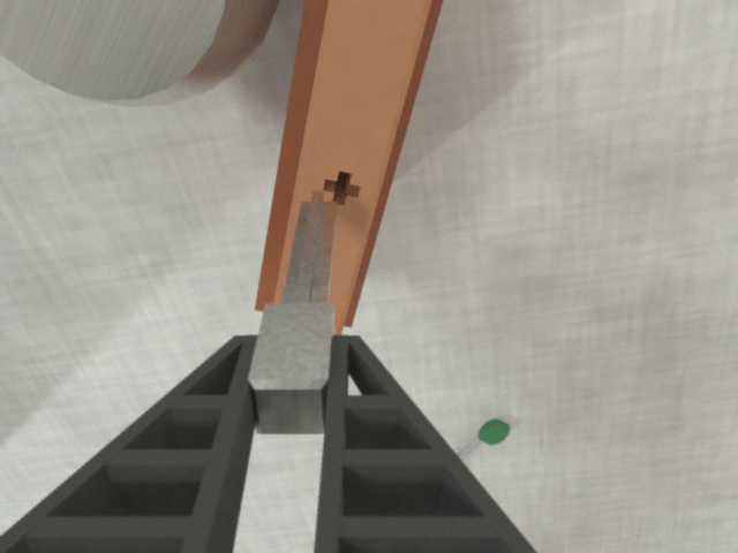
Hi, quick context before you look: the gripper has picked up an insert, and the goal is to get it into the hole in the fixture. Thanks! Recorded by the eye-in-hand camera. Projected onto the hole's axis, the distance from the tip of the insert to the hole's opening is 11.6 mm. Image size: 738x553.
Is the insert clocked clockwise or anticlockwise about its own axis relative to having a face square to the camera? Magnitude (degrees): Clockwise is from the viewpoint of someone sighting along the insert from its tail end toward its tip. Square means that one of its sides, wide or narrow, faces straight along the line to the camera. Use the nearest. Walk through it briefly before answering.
Across its tip, its midline runs from (301, 206) to (336, 206)
Square to the camera, that would run from (301, 203) to (336, 208)
So it's rolled about 10° anticlockwise
Final answer: Anticlockwise, 10°
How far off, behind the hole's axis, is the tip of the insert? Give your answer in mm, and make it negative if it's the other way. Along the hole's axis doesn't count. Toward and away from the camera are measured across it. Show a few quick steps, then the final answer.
Tip at (318, 206), hole at (341, 188)
Gap along the axis ≈ 11.6 mm
Pushed straight in, it lands at (321, 183)
Its miss has a component of 2.4 px toward the viewer
Scale that way ≈ 3.73 px/mm
Offset = 2.4 / 3.73 = 0.6 mm
Final answer: -0.6
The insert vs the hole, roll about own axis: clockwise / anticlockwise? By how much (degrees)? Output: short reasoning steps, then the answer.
Across its tip, its midline runs from (301, 206) to (336, 206)
Matched to the hole, that would run from (301, 202) to (335, 209)
So it's rolled about 13° anticlockwise
Final answer: Anticlockwise, 13°
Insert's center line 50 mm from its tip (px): (298, 353)
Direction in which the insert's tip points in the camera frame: [0.00, -0.56, 0.83]
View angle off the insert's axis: 28°
